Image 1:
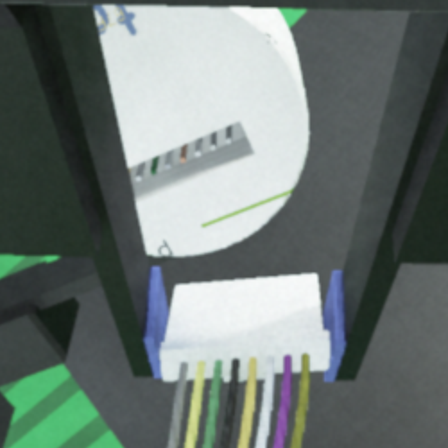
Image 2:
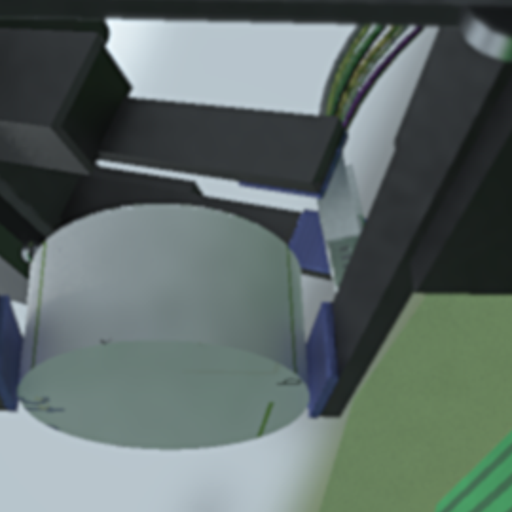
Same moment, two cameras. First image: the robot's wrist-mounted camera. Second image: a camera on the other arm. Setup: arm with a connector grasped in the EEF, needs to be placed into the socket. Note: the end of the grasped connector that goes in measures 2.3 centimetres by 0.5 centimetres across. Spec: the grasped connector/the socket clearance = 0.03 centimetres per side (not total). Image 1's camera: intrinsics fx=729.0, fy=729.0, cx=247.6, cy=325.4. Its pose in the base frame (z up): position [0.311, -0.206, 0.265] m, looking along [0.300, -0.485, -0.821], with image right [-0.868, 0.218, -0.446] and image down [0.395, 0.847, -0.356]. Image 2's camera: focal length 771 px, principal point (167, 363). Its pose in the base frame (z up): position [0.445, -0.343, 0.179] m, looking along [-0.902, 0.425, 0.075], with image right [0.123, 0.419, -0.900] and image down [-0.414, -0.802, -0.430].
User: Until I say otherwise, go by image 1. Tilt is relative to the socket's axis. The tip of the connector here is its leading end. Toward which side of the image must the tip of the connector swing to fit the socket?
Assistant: Left

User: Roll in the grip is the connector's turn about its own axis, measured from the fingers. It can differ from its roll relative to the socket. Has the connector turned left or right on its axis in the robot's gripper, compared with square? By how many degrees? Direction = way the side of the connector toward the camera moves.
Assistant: Left, 7°

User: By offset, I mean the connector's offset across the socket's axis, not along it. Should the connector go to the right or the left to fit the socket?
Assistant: It should go to the left.

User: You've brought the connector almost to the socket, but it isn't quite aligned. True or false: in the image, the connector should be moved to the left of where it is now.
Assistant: True

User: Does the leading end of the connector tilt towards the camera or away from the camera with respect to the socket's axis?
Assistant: Away

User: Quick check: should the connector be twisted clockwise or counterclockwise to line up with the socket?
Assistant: counterclockwise

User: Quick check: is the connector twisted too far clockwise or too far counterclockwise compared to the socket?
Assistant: clockwise

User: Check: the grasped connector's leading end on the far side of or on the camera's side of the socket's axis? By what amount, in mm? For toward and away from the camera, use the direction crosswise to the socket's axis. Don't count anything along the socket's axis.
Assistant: Far side, 21 mm

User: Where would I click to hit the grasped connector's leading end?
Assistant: (247, 292)

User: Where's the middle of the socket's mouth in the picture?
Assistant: (174, 168)

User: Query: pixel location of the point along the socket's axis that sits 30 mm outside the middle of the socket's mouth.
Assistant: (159, 286)

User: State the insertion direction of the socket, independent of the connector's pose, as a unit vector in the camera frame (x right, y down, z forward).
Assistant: [-0.02, -0.63, 0.78]

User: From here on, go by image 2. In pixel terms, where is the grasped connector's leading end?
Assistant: (349, 277)

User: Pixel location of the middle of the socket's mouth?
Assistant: (196, 281)

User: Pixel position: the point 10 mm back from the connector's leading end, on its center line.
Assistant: (338, 224)

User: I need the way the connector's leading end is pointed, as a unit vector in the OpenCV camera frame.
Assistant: [0.07, 0.91, -0.41]

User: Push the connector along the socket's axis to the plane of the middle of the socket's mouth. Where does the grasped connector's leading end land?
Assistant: (350, 288)

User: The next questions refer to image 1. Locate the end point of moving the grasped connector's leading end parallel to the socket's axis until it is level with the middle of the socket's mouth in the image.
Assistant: (247, 284)
